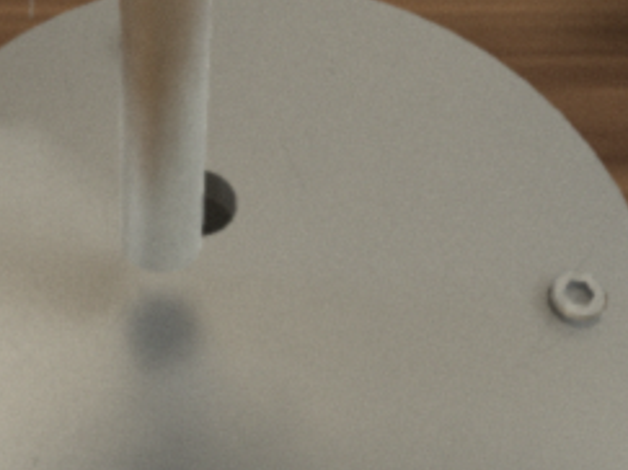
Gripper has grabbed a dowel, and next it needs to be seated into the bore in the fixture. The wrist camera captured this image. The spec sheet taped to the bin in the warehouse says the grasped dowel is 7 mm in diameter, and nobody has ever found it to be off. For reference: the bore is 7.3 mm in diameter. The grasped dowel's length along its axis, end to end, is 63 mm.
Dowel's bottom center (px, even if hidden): [160, 248]
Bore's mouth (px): [198, 202]
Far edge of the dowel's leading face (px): [161, 225]
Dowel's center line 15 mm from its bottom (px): [163, 117]
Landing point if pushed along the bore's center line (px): [160, 290]
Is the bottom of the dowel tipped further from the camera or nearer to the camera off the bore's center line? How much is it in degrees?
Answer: 11° nearer
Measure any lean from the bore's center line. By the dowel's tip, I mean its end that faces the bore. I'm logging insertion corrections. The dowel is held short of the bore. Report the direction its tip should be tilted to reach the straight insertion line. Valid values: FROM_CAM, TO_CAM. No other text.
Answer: FROM_CAM
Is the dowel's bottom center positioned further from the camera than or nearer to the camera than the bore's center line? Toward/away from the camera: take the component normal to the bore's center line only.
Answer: Nearer
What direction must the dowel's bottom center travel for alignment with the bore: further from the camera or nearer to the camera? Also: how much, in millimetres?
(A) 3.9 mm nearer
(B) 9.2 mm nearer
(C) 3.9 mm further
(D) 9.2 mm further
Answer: D
